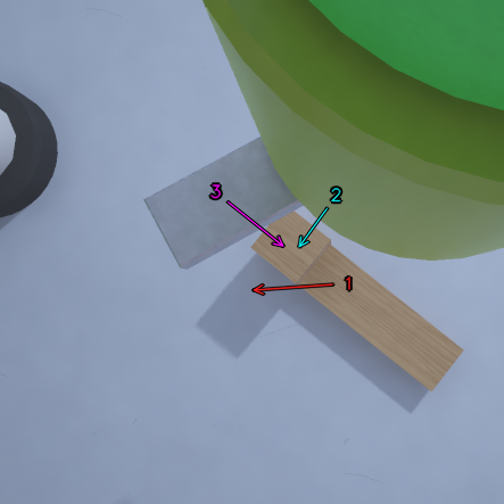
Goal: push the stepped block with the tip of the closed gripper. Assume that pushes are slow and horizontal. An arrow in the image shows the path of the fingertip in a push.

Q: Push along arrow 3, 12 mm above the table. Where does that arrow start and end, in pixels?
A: From (227, 201) to (282, 245)

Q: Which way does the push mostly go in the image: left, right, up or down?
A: right

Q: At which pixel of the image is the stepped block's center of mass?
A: (337, 283)

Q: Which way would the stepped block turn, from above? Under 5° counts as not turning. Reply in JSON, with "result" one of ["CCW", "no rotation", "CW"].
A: {"result": "no rotation"}
